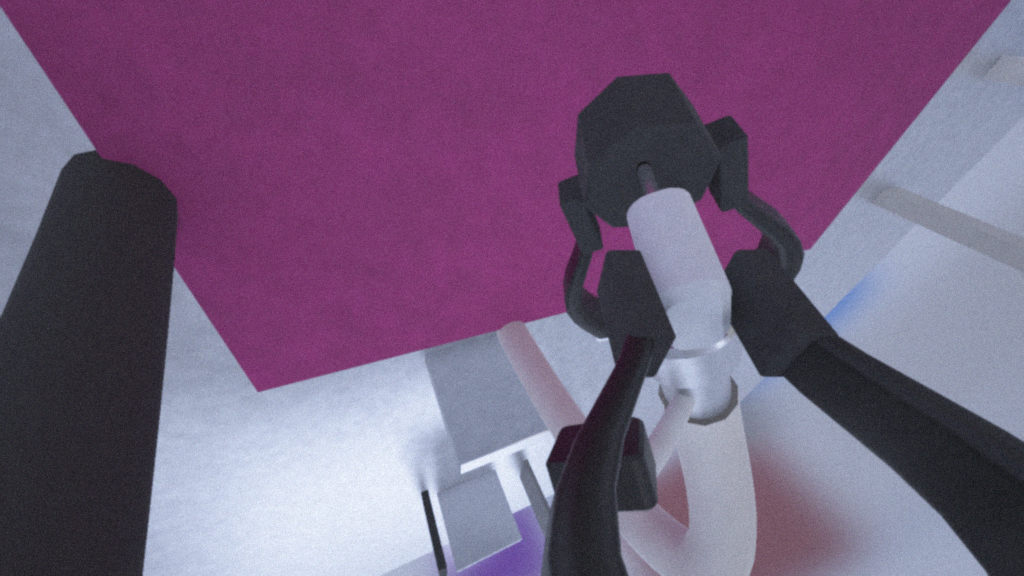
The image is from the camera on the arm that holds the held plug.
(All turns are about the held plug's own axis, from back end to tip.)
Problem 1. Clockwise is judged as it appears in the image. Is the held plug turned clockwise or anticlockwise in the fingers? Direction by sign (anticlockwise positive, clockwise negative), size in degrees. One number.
27
